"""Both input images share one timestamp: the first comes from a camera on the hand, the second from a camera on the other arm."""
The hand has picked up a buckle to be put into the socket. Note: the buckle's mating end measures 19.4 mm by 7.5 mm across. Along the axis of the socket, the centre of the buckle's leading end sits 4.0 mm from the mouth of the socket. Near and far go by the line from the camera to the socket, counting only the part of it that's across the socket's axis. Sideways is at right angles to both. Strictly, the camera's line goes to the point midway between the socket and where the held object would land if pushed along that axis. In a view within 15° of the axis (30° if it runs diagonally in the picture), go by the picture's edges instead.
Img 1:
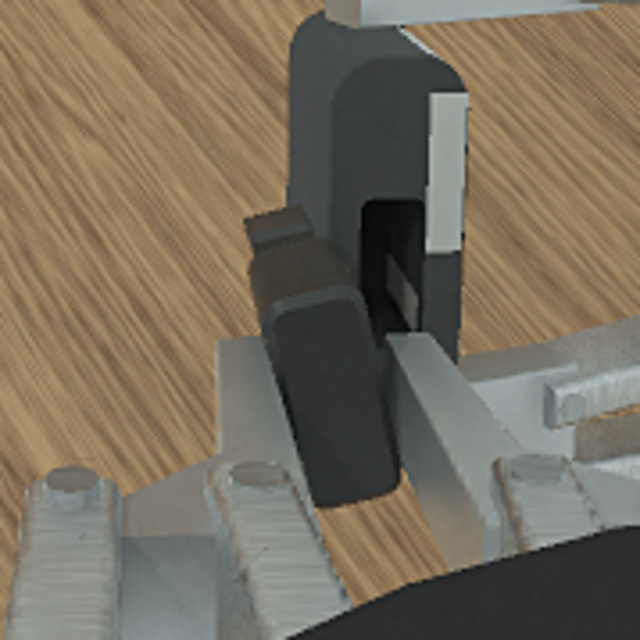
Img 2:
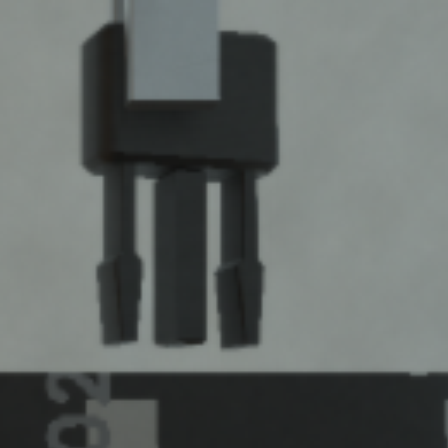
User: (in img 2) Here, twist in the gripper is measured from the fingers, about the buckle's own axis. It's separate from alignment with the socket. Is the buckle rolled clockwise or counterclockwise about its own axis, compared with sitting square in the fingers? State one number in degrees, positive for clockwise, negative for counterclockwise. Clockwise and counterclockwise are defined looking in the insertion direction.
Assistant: -13

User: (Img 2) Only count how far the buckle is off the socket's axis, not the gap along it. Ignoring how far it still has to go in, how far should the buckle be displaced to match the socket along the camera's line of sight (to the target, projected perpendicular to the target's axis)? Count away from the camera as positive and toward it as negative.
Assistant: -14 mm

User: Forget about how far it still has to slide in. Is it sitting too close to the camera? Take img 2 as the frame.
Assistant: No

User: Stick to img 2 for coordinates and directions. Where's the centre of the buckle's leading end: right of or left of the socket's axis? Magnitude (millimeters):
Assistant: 1 mm left

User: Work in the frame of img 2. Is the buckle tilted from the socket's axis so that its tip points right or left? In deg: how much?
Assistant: 1° left

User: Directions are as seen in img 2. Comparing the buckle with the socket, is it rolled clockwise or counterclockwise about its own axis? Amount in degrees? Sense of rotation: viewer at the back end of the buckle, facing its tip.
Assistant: 13° counterclockwise
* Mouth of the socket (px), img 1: (391, 274)
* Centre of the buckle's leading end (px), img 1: (286, 275)
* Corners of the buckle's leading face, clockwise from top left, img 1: (242, 218), (301, 203), (330, 332), (273, 345)
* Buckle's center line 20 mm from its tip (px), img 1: (309, 335)
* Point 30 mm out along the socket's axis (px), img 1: (449, 369)
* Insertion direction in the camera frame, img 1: [-0.05, -0.21, 0.98]
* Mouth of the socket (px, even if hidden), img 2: (185, 374)
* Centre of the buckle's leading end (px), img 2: (180, 345)
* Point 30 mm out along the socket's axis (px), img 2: (181, 107)
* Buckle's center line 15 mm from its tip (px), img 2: (179, 223)
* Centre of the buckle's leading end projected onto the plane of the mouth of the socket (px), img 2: (180, 378)
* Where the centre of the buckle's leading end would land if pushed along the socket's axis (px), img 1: (282, 264)
